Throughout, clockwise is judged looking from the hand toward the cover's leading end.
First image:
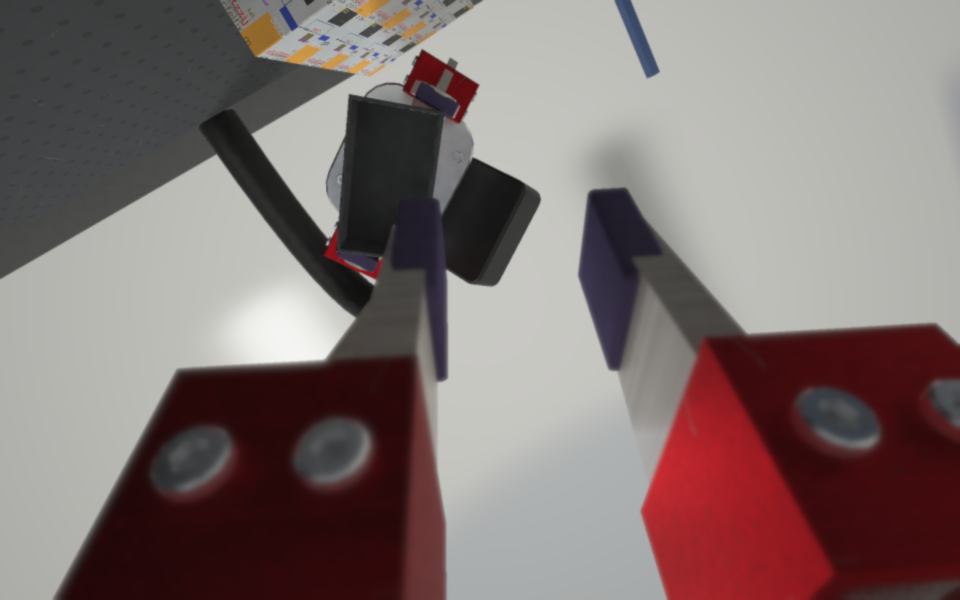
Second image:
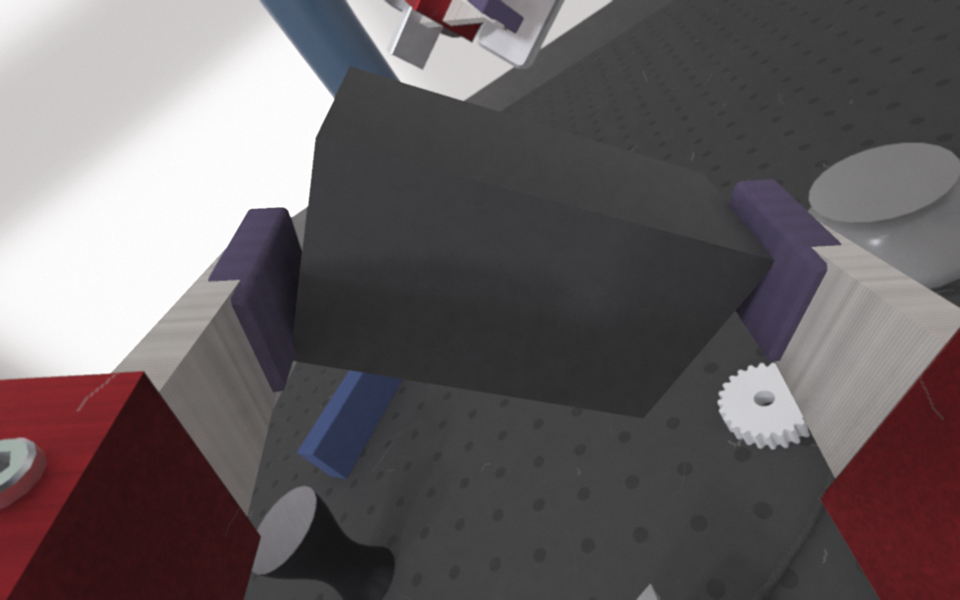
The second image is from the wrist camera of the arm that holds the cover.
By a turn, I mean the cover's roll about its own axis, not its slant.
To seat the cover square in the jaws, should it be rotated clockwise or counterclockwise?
counterclockwise
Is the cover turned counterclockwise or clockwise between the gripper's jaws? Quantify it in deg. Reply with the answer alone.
clockwise, 20°
